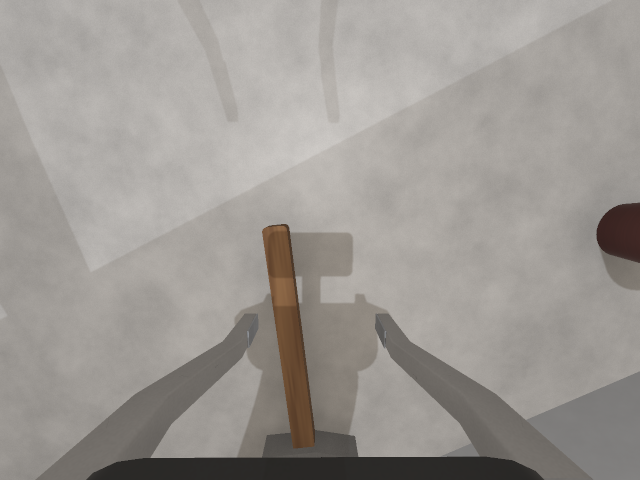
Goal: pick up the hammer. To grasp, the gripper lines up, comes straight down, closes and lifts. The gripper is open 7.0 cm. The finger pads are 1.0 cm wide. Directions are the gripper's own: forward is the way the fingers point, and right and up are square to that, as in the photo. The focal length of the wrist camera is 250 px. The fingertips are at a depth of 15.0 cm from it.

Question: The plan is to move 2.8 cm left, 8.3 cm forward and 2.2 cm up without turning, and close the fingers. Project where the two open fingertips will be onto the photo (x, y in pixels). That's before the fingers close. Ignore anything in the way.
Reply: (248, 255) and (325, 255)

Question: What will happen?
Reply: It swings in the fingers, since they grip too far from its center of mass.
